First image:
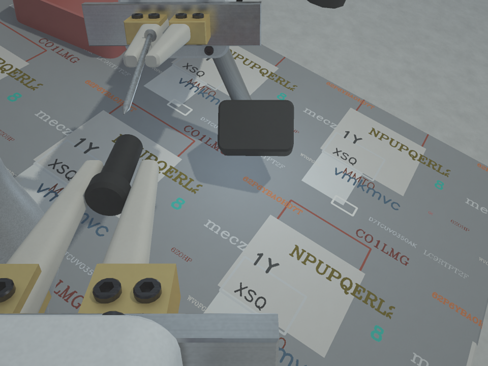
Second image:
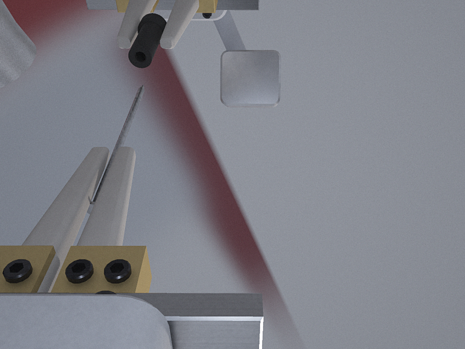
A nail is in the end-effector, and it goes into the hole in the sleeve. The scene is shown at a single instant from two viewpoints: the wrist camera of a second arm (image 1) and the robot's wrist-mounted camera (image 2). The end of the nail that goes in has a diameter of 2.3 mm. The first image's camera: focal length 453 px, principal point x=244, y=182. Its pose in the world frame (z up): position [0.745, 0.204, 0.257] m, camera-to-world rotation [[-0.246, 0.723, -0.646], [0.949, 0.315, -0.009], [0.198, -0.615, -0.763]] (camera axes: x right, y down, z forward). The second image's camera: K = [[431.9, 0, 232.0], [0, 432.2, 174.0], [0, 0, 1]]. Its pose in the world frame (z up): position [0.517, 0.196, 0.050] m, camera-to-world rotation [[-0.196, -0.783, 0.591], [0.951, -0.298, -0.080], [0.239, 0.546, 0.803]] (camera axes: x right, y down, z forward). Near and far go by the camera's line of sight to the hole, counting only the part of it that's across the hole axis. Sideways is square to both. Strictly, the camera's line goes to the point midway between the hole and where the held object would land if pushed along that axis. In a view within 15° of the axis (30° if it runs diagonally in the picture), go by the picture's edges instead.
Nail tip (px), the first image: x=123, y=114
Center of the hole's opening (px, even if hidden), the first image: x=129, y=146
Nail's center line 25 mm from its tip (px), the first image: x=136, y=76
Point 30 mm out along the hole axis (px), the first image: x=146, y=105
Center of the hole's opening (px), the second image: x=140, y=57
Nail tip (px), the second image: x=143, y=85
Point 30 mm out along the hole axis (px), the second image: x=120, y=99
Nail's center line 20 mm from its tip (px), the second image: x=130, y=117
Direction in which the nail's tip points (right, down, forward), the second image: [0.08, -0.71, 0.70]
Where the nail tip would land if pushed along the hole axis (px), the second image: x=143, y=83
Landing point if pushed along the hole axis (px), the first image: x=123, y=115
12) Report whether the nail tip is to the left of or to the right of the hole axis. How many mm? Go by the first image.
Left, 5.6 mm
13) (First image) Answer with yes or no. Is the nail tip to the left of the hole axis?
Yes
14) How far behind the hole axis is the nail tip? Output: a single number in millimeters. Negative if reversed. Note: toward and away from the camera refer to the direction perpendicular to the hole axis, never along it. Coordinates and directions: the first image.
-9.2
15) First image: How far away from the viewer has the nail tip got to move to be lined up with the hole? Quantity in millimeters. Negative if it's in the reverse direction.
9.2
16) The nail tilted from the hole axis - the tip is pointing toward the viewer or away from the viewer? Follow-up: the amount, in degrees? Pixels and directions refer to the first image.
Away, 3°
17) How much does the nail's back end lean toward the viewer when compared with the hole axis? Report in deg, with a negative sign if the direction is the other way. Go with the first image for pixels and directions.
3
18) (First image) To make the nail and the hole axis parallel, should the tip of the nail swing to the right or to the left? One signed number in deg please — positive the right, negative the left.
-4
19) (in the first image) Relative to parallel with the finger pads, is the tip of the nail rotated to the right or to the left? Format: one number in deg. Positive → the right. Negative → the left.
4
